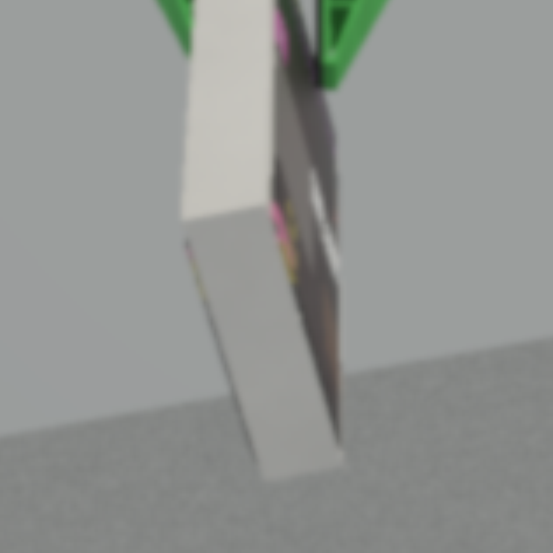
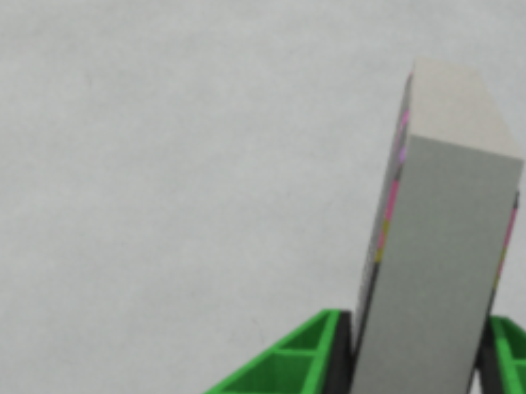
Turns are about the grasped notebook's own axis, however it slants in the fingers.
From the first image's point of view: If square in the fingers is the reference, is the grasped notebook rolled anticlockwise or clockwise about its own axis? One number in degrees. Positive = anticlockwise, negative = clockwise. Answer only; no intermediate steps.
+12
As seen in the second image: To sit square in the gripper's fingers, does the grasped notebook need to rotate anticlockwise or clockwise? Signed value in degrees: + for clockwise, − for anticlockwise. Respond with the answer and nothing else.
-12
